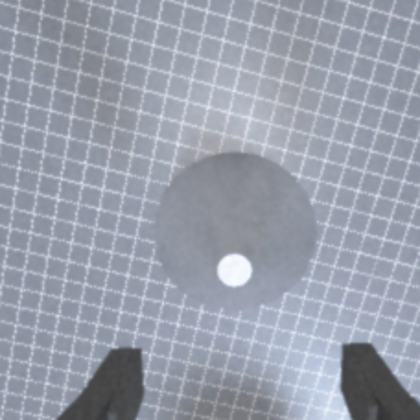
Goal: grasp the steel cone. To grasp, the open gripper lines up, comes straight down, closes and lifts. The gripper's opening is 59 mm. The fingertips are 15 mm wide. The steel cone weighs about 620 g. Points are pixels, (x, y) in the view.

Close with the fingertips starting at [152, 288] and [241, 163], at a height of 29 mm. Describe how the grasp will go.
It slips out of the fingers as they lift.
